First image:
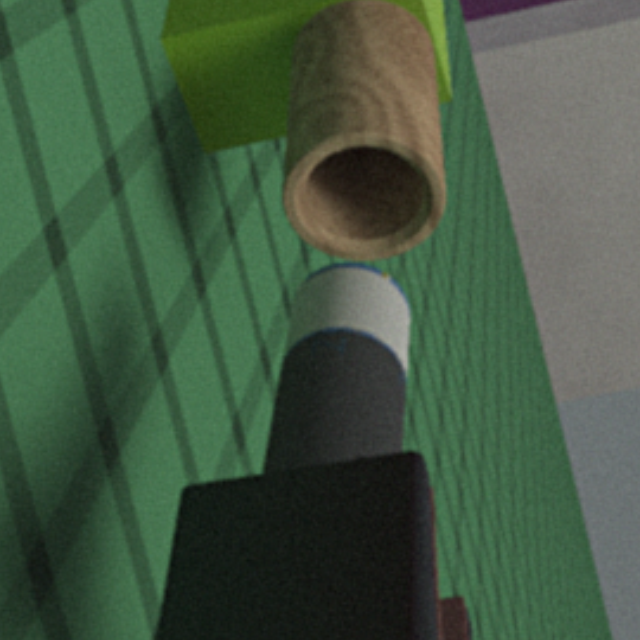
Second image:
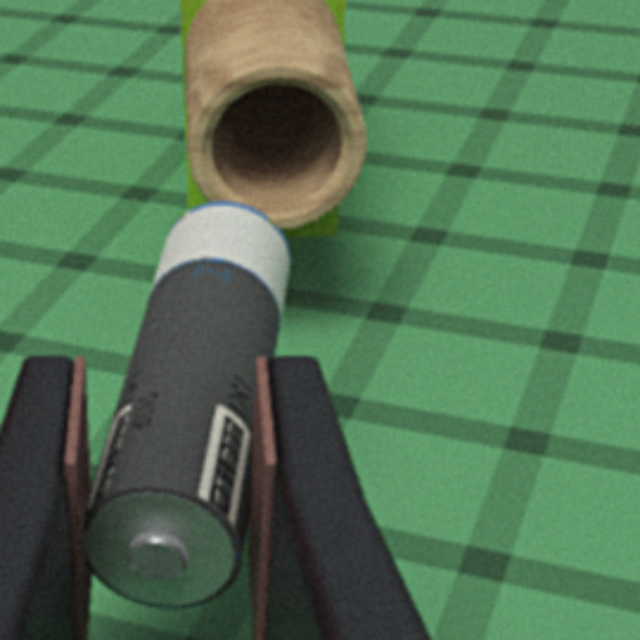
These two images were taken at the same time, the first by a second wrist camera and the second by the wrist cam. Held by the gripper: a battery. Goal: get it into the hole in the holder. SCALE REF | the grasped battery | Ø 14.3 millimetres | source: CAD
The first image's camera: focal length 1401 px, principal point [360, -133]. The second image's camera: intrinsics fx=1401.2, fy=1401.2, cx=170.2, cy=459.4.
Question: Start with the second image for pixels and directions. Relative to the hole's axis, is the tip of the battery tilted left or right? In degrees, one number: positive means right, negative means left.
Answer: 9
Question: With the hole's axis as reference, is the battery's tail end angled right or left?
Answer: left
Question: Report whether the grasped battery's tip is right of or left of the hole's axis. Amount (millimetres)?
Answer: left, 7.3 mm
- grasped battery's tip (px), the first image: [350, 310]
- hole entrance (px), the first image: [363, 200]
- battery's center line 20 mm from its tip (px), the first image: [337, 427]
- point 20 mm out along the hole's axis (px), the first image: [364, 304]
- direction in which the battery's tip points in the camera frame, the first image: [0.07, -0.33, 0.94]
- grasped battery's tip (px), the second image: [227, 256]
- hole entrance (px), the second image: [277, 150]
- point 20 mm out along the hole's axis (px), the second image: [287, 221]
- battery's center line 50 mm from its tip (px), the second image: [159, 551]
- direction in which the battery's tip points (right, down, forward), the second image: [0.15, -0.62, 0.77]
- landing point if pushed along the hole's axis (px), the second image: [220, 150]
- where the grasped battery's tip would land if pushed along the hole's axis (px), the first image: [352, 159]
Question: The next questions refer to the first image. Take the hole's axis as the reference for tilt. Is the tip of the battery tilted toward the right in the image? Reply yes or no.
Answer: yes
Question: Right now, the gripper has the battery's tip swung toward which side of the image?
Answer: Right
